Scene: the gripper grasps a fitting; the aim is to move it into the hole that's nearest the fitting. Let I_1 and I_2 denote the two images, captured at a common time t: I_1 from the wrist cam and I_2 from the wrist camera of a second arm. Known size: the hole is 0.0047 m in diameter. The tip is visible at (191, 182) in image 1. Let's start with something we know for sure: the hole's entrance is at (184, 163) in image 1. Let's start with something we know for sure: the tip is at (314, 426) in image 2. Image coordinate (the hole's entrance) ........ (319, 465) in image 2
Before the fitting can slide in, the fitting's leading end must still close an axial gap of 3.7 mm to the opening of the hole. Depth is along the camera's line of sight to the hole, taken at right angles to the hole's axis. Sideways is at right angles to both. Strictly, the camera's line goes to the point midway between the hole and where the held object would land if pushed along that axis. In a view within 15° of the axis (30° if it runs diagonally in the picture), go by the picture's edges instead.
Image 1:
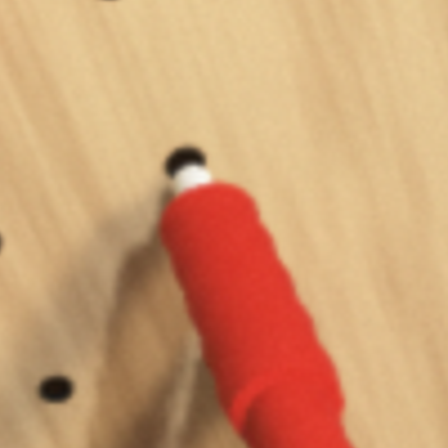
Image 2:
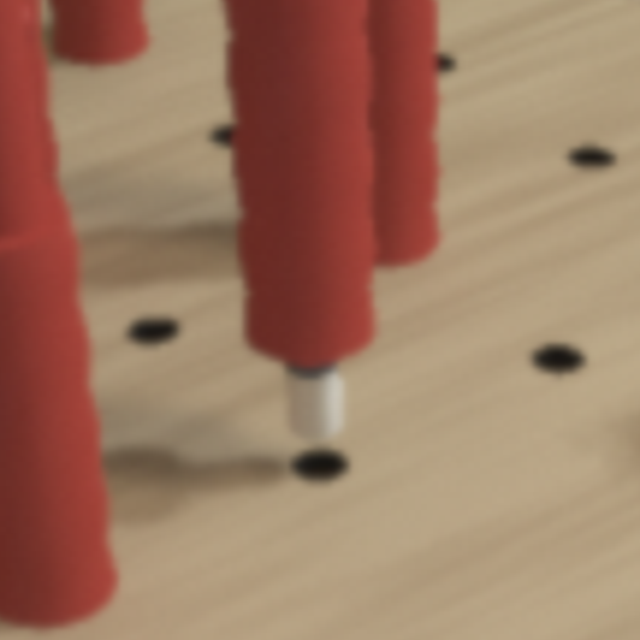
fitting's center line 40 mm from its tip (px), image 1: (287, 410)
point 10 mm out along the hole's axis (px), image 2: (314, 358)
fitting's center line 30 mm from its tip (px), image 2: (297, 69)
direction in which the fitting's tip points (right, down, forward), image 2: [0.00, 0.77, 0.64]
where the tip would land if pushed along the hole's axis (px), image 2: (316, 465)
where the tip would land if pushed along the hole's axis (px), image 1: (184, 166)

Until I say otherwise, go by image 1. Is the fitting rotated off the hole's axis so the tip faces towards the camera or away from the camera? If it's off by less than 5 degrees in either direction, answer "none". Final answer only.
none

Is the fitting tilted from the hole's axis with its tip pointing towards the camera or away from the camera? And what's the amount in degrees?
0 degrees

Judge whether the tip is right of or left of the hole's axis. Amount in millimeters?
left, 0.1 mm
